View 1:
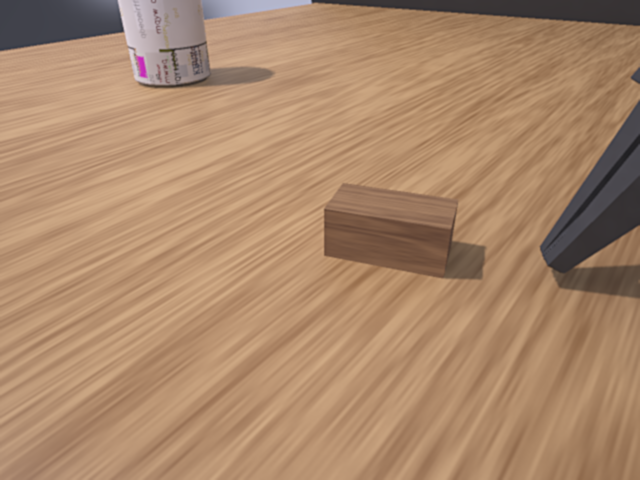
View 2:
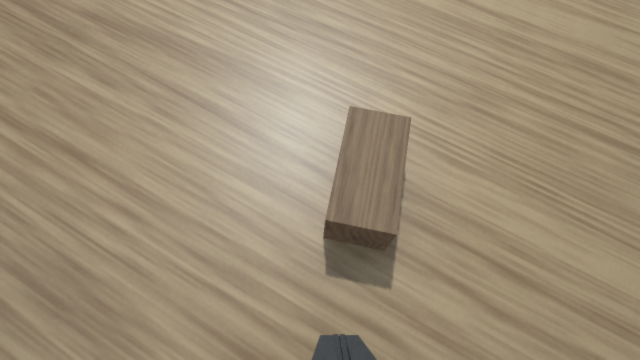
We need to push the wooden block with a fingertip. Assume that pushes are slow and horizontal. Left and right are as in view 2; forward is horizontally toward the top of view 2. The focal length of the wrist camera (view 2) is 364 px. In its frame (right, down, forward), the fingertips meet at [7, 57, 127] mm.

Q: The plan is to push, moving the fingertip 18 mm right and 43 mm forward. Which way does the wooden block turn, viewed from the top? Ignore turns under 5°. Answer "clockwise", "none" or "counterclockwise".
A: counterclockwise

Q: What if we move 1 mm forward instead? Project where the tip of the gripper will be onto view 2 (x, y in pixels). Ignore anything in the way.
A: [338, 340]

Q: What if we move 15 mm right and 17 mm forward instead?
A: [379, 292]
